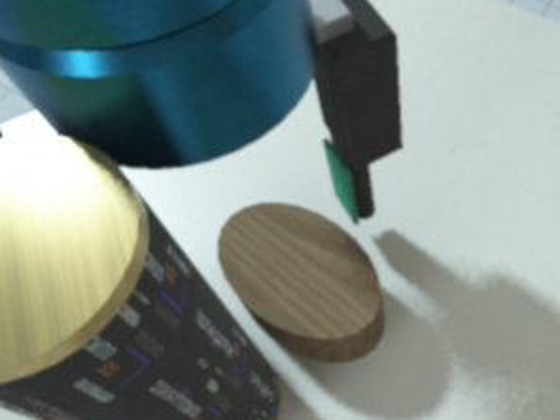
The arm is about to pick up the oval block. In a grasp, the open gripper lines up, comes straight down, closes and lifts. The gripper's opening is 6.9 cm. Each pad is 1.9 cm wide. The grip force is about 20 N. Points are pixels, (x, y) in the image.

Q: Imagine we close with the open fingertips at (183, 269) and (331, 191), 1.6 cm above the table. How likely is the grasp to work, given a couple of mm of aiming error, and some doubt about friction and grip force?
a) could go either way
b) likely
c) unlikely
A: a
